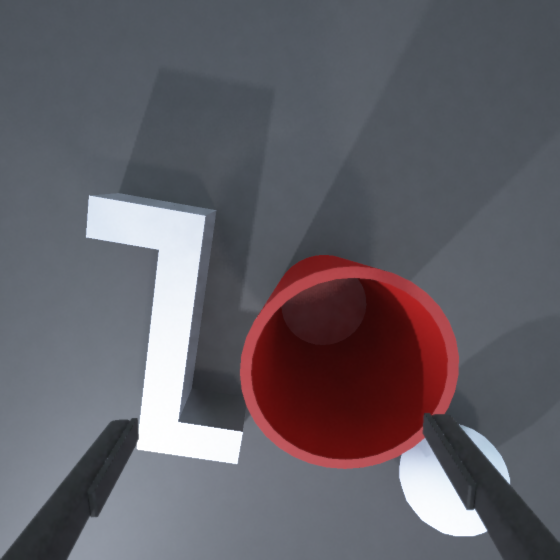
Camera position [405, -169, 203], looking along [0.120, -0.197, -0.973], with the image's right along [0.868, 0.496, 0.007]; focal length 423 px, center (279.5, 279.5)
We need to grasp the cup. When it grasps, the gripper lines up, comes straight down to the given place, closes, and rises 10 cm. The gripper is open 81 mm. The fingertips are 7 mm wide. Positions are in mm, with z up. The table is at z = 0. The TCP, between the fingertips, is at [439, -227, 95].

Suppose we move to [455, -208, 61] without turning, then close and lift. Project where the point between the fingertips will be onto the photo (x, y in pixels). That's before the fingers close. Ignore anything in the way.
[344, 348]

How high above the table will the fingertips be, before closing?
61 mm

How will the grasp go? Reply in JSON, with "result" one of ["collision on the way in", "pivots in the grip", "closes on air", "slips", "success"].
{"result": "success"}

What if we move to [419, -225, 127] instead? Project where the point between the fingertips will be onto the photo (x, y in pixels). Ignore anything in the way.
[202, 459]

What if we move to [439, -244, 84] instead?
[254, 444]

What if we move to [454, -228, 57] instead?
[312, 387]

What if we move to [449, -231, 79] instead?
[299, 419]

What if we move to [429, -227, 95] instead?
[248, 408]

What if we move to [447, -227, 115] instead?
[310, 483]

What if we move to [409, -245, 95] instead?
[159, 426]
